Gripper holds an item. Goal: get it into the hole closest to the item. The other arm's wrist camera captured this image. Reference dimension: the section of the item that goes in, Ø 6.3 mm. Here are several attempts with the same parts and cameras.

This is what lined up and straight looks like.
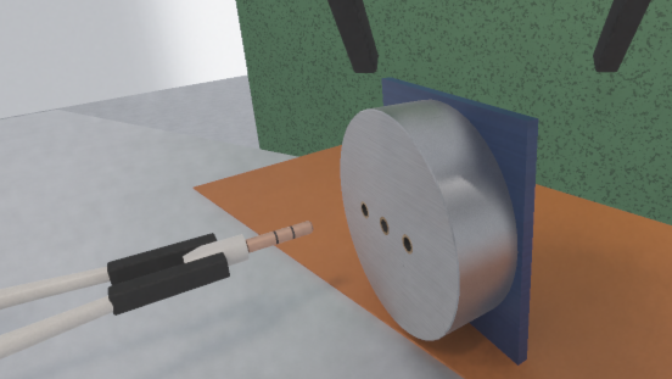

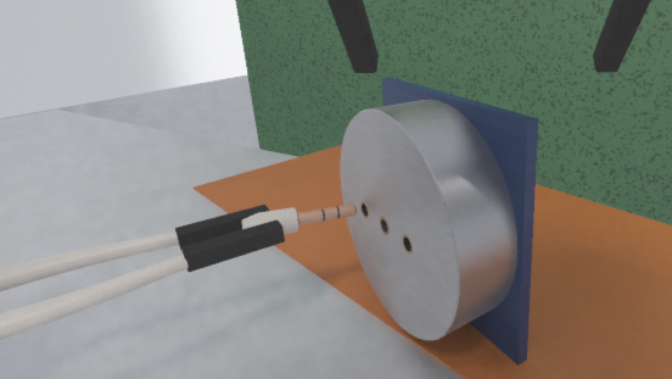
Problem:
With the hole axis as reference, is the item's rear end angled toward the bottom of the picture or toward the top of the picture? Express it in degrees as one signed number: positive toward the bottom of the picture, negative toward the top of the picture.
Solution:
-7

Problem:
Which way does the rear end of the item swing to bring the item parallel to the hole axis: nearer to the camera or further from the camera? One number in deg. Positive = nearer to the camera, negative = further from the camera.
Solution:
3

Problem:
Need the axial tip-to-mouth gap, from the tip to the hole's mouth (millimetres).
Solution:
3.5 mm
